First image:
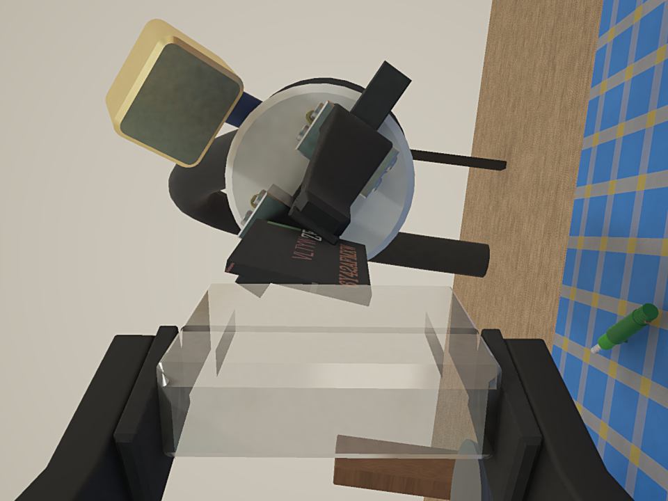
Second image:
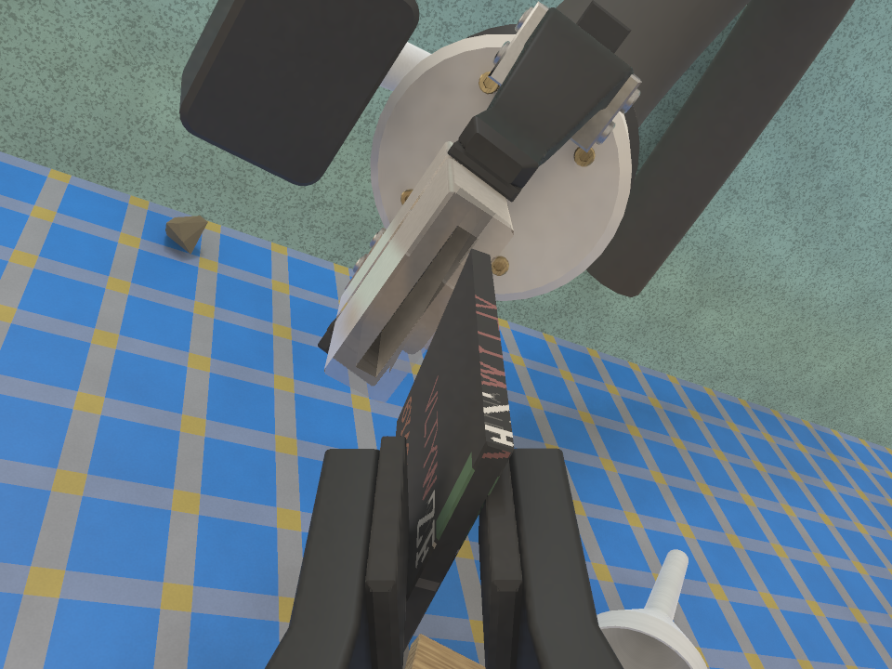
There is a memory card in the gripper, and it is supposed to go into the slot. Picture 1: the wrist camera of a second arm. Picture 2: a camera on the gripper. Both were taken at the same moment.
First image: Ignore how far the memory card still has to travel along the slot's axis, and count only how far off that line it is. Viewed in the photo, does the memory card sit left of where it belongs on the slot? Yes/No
Yes
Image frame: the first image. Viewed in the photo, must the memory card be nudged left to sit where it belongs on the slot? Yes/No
No
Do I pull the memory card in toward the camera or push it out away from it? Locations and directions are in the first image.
Pull it in toward the camera, 1 mm.
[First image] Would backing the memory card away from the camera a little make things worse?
Yes
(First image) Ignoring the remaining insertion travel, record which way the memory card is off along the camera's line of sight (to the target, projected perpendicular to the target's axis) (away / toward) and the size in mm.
Away, 1 mm
